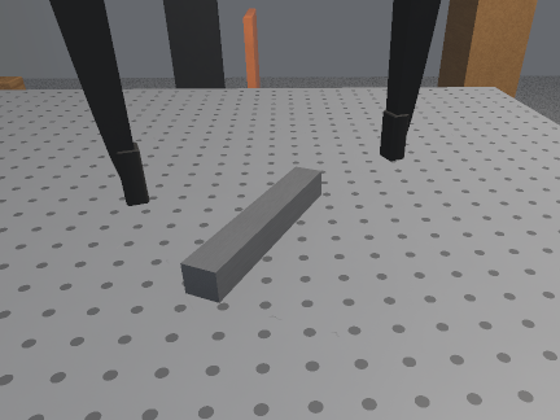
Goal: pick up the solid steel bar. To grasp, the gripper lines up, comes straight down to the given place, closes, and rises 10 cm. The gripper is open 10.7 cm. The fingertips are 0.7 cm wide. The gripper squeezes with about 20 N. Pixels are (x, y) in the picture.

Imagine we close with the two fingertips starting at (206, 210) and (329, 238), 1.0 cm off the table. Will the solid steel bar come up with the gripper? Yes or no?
Yes
